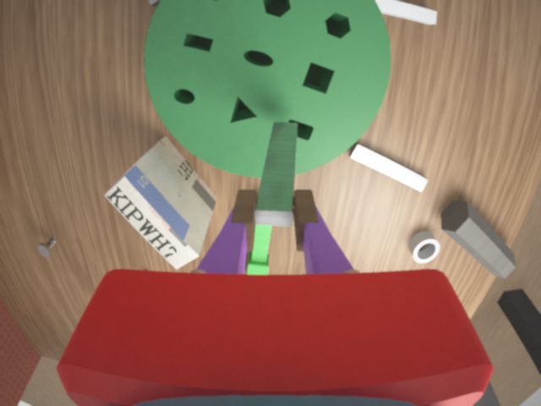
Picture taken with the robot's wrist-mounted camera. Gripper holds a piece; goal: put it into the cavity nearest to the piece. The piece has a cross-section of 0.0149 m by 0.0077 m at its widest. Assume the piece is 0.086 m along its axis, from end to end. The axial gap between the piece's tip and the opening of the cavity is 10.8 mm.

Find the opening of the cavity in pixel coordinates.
(299, 130)
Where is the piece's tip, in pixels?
(285, 127)
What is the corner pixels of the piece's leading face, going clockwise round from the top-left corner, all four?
(273, 121), (297, 122), (297, 133), (273, 133)
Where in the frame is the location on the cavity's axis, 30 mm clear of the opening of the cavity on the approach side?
(303, 143)
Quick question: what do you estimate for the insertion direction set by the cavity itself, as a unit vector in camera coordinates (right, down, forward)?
[-0.01, -0.49, 0.87]
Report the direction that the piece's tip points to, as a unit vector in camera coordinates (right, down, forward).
[0.08, -0.62, 0.78]
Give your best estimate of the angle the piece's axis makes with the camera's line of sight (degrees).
24
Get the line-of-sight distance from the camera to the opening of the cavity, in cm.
20.4 cm
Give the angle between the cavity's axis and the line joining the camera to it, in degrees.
16
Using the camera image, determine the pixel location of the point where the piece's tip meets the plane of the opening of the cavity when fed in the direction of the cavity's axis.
(284, 123)
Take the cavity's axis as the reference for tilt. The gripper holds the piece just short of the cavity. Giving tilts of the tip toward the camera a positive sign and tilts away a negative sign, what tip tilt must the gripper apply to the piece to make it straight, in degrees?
-8°
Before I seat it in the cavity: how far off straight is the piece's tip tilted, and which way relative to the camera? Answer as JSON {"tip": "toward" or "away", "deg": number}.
{"tip": "toward", "deg": 8}
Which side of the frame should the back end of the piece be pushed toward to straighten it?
Right
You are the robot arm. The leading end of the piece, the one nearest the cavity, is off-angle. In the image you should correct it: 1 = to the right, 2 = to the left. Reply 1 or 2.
2
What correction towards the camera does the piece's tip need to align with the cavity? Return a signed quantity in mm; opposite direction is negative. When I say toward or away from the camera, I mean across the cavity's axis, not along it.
-7
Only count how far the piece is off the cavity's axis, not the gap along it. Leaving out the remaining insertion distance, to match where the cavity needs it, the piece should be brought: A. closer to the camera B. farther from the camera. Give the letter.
B
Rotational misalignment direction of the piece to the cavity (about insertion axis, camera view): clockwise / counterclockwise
counterclockwise
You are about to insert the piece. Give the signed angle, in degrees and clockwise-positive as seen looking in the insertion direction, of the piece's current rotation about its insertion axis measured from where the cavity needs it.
-18°
